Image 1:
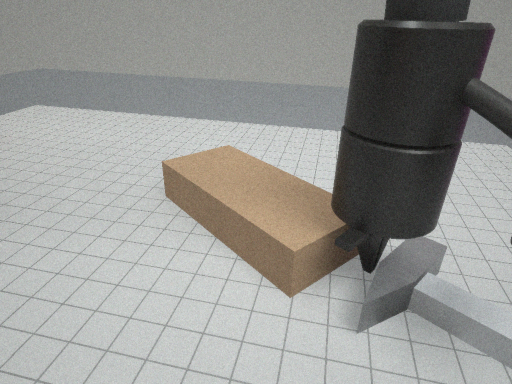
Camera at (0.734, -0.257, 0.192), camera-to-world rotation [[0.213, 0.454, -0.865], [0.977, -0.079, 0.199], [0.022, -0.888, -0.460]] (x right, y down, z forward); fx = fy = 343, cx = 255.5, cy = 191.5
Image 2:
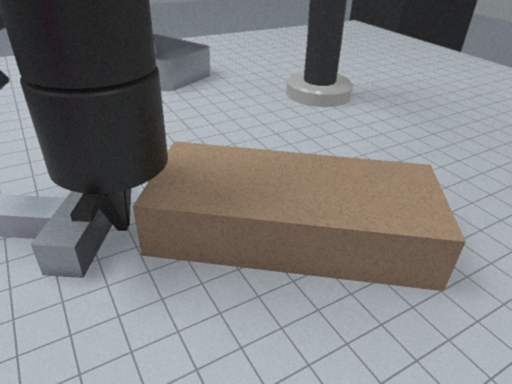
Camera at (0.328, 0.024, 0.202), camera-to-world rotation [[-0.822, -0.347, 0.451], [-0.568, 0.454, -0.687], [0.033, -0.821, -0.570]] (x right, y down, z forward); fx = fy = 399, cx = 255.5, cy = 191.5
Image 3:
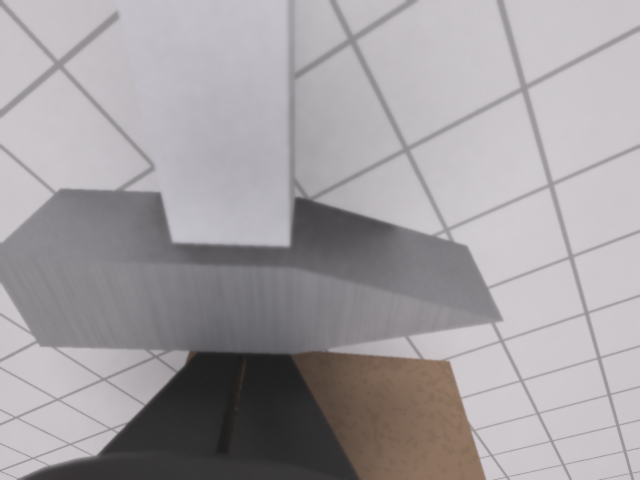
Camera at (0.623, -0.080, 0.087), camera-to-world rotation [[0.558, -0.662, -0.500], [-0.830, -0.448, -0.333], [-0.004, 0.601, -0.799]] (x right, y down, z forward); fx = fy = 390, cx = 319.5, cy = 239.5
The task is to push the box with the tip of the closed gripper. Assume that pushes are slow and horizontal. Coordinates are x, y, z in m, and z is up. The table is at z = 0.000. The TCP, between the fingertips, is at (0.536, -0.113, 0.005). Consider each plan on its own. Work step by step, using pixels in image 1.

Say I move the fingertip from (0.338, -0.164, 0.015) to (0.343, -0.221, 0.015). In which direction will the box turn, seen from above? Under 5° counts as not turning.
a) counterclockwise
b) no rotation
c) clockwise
Center of mass: (251, 202)
Path: (257, 168) to (214, 173)
Looking along the push, its line passes 0.095 m right of the center of mass.
Pushing on the right turns it counterclockwise.
Answer: a

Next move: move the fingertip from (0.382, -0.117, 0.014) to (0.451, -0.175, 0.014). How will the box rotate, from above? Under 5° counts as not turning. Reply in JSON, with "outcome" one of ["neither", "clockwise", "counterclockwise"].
Center of mass: (251, 202)
Path: (303, 181) to (271, 215)
Looking along the push, its line passes 0.023 m left of the center of mass.
Pushing on the left turns it clockwise.
Answer: {"outcome": "clockwise"}

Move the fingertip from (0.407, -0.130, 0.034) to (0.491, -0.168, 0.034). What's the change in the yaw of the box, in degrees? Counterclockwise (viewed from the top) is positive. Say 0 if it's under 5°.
Center of mass: (251, 202)
Path: (301, 176) to (291, 218)
Looking along the push, its line passes 0.044 m left of the center of mass.
Pushing on the left turns it clockwise.
Answer: -28

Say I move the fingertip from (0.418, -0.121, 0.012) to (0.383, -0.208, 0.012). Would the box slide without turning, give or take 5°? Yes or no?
Center of mass: (251, 202)
Path: (310, 197) to (228, 189)
Looking along the push, its line passes 0.043 m right of the center of mass.
Pushing on the right turns it counterclockwise.
Answer: No

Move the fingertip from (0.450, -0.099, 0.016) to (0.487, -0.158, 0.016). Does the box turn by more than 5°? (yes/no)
Center of mass: (251, 202)
Path: (341, 206) to (299, 231)
Looking along the push, its line passes 0.061 m left of the center of mass.
Pushing on the left turns it clockwise.
Answer: yes
